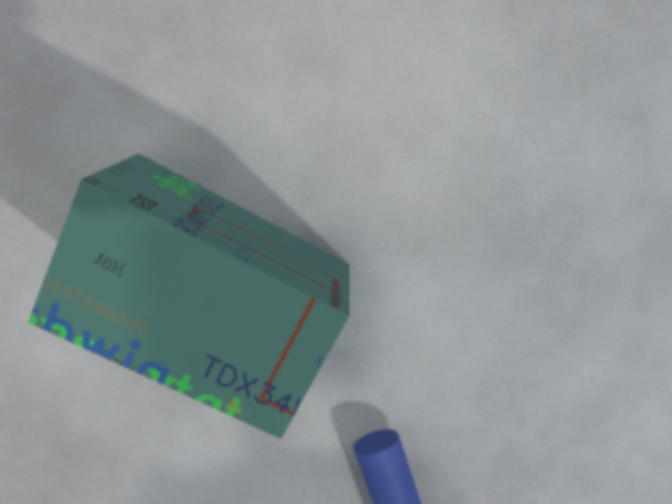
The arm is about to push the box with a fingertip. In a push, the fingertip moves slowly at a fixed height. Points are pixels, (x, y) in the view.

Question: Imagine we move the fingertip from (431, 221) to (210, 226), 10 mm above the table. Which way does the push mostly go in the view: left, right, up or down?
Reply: left

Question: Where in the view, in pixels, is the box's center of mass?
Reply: (206, 289)

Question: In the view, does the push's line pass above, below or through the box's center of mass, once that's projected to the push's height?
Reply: Above it

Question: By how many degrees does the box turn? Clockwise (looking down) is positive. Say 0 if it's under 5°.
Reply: -17
